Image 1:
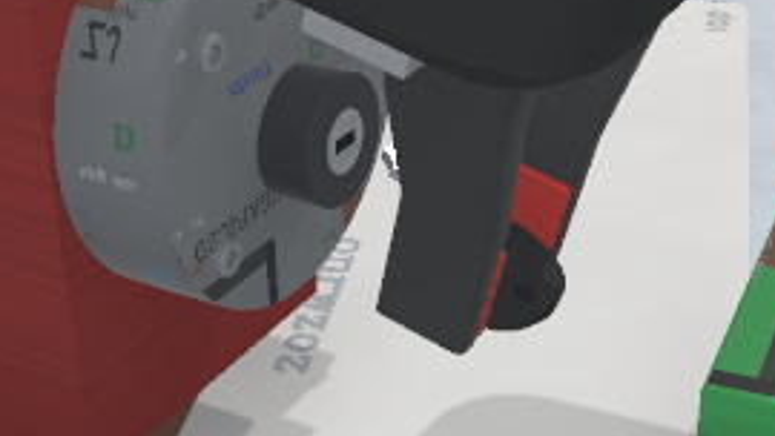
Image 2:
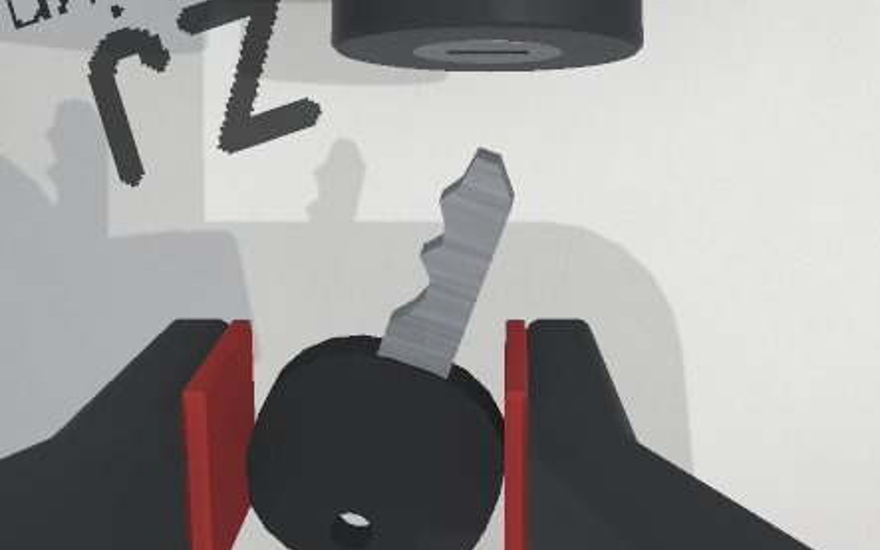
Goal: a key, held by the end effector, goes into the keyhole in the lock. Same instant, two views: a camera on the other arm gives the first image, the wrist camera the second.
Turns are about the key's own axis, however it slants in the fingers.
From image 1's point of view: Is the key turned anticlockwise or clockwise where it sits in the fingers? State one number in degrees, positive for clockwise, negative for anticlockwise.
-4

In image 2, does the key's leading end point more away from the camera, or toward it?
Toward

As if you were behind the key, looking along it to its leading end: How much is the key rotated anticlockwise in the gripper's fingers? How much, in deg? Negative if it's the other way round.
4
